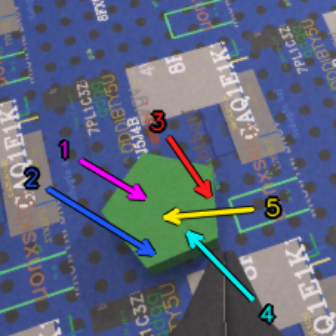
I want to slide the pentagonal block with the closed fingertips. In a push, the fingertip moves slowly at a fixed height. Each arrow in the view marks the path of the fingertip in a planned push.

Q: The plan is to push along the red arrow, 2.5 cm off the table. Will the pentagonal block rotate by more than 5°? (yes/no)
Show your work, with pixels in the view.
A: The push goes from [169, 138] to [208, 195].
In the view, it goes mostly down.
The center of mass is at [166, 211]. Projected to the push's height, it's at [165, 207].
The push's line passes right of the center of mass.
Pushing down, right of the center of mass, turns it clockwise.
Answer: yes
